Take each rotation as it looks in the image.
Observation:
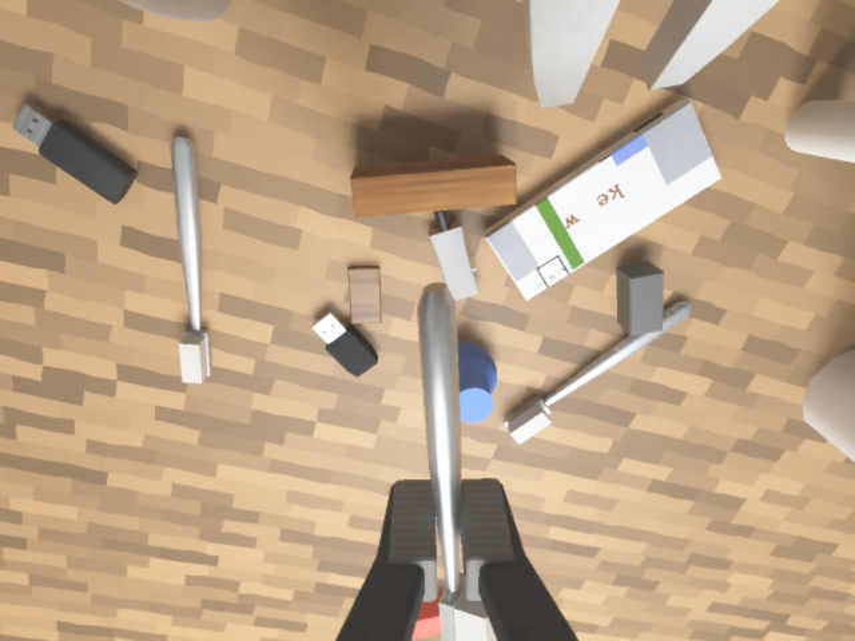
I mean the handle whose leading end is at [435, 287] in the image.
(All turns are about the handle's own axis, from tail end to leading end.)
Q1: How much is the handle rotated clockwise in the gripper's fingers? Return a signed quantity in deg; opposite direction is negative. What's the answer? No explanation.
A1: 22.4
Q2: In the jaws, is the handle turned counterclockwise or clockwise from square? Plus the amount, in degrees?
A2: 22.4° clockwise
